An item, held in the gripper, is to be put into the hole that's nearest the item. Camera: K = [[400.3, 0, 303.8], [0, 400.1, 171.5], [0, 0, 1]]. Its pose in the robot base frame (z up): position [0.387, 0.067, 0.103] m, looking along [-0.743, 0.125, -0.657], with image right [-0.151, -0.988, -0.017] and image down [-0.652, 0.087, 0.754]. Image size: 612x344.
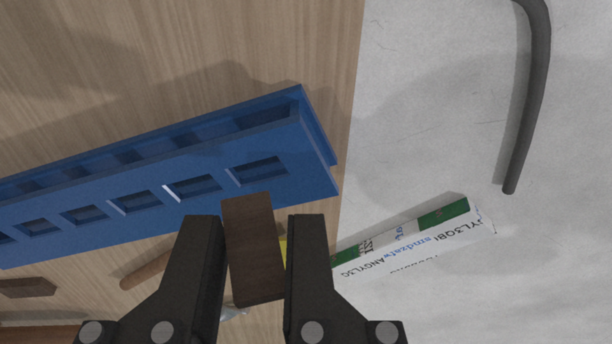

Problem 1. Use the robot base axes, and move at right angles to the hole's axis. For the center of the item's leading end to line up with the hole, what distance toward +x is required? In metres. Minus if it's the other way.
-0.006
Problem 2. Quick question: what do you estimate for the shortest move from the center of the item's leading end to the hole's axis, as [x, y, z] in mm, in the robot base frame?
[-5.8, -0.7, 0.0]
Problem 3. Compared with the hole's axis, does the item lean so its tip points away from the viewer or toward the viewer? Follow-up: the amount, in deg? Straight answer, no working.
Toward, 8°
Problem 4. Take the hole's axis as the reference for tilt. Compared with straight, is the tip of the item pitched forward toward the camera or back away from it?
The tip is pitched forward toward the camera.
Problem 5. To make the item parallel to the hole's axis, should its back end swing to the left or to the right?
Left
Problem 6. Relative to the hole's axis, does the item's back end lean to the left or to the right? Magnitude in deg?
Right, 15°
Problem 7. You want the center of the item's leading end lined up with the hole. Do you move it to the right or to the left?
Right
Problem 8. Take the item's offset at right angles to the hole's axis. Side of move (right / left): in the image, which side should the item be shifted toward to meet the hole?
Right
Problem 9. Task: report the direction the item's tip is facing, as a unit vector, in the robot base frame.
[0.21, 0.21, -0.96]
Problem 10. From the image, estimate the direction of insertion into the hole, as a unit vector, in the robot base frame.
[0.00, 0.00, -1.00]
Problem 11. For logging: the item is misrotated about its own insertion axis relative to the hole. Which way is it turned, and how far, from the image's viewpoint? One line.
clockwise 20 degrees
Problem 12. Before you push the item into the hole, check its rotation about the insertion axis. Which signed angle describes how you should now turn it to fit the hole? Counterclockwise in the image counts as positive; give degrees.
+20°
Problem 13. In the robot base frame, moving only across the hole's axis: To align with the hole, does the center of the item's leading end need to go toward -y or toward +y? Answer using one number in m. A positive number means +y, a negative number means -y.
-0.001
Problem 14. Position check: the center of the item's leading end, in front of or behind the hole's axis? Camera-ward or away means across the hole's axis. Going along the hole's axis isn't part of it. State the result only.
In front
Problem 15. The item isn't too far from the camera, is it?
No, it isn't.
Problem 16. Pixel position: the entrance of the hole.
(257, 172)
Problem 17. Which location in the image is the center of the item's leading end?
(245, 198)
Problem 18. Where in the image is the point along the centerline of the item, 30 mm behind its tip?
(263, 301)
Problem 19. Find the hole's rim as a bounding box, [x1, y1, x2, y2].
[227, 157, 287, 186]
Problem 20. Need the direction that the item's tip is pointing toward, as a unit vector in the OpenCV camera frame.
[-0.22, -0.84, 0.50]
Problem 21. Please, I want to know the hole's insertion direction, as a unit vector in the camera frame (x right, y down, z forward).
[0.02, -0.75, 0.66]
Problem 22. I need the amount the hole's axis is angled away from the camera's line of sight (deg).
49°
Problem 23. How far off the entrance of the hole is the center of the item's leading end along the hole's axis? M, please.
0.015 m
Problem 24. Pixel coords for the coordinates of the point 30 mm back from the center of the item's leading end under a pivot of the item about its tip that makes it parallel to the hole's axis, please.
(231, 297)
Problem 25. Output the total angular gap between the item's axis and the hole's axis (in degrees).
17°
